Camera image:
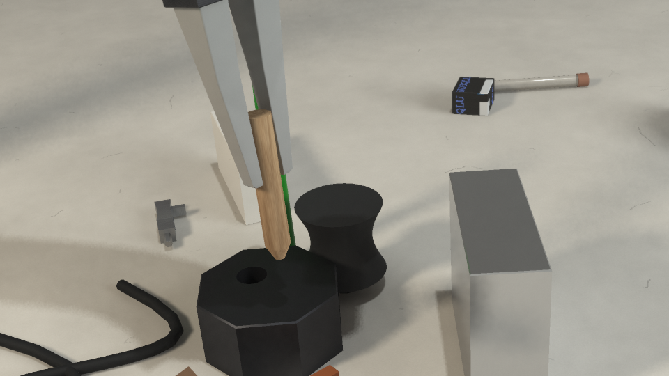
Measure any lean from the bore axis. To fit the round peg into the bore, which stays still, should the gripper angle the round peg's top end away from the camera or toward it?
Angle the top end 4 degrees toward the camera.

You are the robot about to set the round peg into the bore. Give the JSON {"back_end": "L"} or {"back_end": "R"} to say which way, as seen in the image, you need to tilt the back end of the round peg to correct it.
{"back_end": "R"}

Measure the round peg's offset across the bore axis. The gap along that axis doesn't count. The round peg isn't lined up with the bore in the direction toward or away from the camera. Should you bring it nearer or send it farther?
Farther

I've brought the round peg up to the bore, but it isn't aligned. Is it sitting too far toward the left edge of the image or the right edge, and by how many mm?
The right edge, 15 mm

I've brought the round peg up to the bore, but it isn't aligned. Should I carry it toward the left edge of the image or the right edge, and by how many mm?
The left edge, 15 mm
